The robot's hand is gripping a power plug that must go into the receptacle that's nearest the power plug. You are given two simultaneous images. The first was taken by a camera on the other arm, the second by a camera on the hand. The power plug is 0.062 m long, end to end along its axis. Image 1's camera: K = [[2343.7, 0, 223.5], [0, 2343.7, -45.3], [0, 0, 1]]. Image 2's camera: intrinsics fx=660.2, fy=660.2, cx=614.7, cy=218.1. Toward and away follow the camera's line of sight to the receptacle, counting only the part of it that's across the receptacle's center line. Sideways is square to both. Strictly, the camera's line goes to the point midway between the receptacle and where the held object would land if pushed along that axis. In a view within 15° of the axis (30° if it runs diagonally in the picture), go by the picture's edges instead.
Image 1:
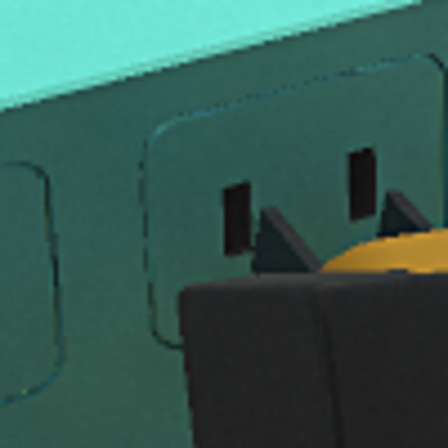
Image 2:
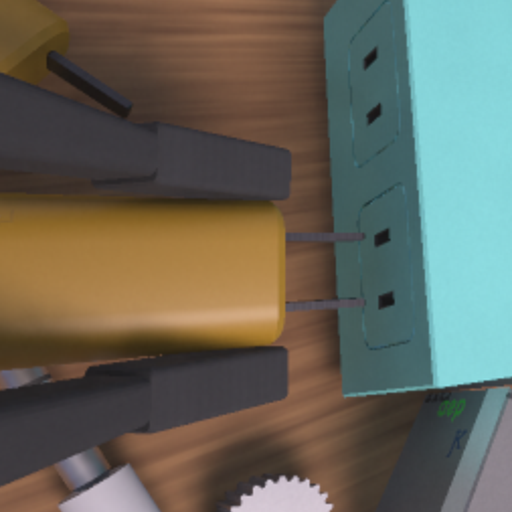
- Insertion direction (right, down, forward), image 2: [0.74, 0.03, 0.67]
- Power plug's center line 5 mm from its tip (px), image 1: [349, 256]
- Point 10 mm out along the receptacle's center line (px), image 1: [350, 256]
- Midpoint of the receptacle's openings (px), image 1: [300, 202]
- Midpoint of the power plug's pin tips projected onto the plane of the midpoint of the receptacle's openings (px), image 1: [300, 200]
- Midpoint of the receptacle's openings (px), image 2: [384, 268]
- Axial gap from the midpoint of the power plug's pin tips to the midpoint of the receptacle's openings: 4.8 mm
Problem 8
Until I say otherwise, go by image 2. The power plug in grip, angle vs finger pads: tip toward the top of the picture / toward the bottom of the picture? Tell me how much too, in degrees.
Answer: Up, 1 degree
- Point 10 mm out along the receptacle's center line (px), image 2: [332, 269]
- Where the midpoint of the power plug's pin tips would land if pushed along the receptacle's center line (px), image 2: [384, 268]
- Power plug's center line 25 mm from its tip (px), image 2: [212, 274]
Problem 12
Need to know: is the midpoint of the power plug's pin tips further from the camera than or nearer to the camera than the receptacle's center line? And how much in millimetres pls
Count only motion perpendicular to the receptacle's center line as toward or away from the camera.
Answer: Nearer, 0.2 mm
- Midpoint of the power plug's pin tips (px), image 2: [360, 269]
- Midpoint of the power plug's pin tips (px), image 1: [323, 226]
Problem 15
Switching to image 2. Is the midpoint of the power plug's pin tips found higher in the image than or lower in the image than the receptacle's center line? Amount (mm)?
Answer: 0.0 mm
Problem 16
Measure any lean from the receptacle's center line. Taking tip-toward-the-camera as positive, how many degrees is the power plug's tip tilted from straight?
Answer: 3 degrees
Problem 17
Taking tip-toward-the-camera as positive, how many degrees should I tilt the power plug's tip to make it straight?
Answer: -3 degrees
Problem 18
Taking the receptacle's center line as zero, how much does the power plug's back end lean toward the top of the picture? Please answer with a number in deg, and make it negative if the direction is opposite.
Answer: -1
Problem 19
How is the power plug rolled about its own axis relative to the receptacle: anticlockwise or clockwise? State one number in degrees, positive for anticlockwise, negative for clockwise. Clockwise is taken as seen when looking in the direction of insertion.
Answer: -10
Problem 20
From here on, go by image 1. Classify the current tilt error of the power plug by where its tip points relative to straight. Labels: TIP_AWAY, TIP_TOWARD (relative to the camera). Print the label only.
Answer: TIP_TOWARD
